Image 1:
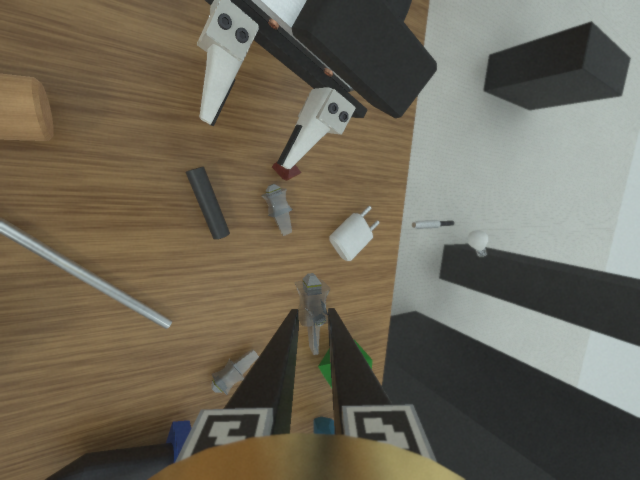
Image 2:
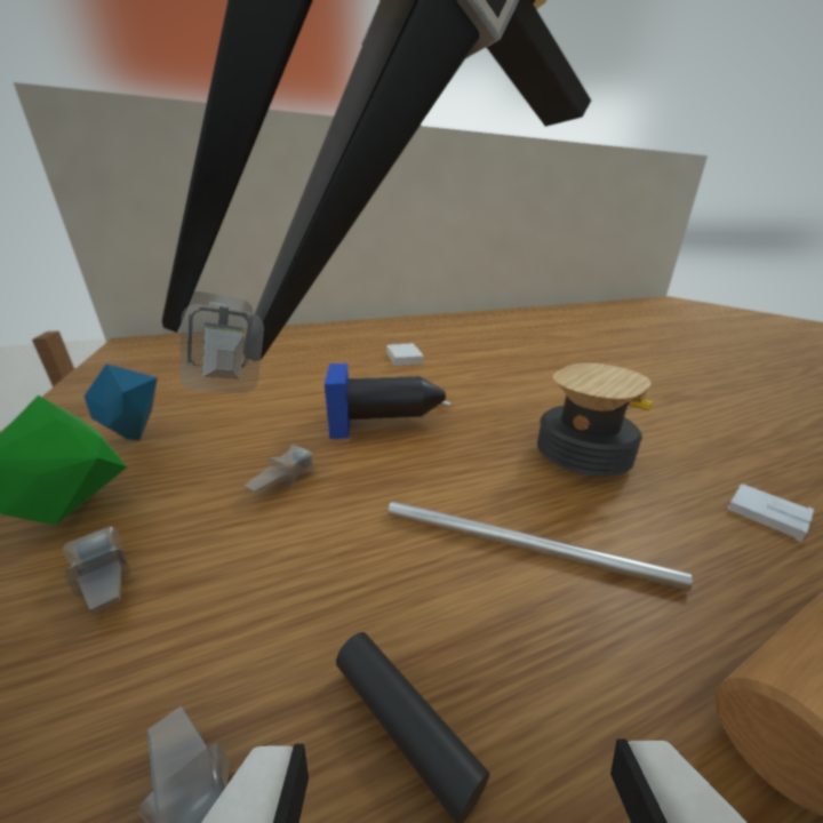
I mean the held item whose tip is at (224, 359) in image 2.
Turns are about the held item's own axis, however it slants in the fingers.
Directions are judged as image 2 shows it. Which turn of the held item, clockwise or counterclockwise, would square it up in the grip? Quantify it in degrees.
clockwise, 16°
